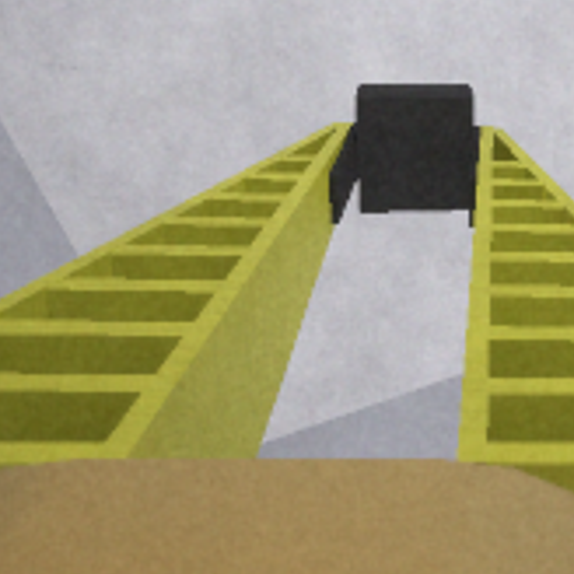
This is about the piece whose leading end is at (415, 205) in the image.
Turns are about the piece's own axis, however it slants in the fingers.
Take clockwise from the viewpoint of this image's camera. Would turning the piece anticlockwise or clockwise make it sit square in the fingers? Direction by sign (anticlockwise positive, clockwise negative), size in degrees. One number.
-6
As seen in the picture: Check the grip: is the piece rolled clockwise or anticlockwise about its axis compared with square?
anticlockwise
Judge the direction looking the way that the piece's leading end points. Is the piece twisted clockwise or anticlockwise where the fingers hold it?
anticlockwise
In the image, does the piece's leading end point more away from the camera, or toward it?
away
